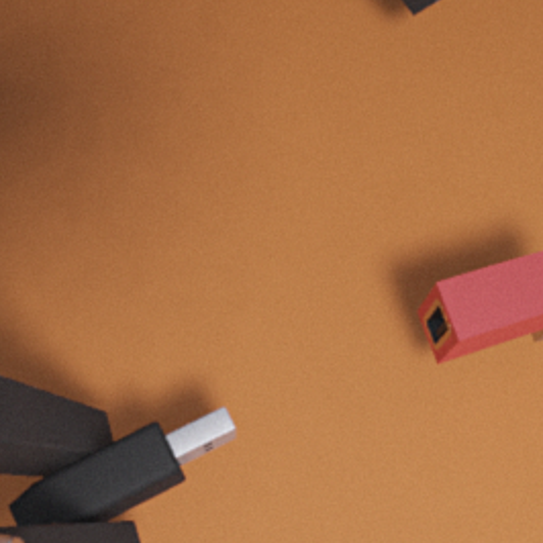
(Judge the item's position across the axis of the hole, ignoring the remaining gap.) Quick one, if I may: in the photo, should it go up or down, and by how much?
Up, 5 mm

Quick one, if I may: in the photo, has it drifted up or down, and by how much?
Down, 5 mm

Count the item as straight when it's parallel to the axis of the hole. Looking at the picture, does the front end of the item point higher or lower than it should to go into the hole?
higher
